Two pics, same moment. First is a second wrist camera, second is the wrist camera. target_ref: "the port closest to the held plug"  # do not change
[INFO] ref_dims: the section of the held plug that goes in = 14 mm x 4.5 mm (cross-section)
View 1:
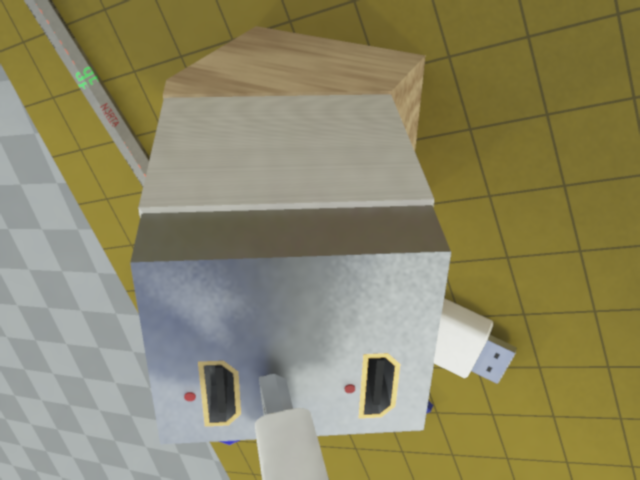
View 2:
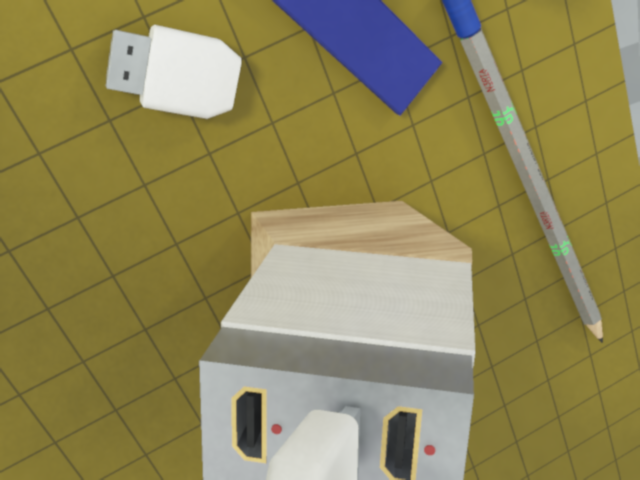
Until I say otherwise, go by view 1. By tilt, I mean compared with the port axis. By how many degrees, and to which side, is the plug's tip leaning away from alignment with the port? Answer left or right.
9.2 degrees, left

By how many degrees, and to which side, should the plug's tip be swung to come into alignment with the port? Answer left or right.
9.2 degrees, right

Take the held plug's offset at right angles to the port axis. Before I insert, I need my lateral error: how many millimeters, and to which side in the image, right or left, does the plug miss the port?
9 mm, right

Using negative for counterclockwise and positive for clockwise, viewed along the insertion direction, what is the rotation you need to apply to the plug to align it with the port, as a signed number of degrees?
+3.3°

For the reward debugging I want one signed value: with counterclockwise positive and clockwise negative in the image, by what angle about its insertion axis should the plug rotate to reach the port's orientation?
-3.3°

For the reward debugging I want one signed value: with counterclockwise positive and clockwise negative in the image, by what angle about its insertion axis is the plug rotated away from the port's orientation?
3.3°

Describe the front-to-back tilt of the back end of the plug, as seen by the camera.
Leaning away from the camera

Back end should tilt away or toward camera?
toward

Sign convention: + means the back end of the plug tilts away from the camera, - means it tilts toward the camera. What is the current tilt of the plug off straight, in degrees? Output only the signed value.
+8.1
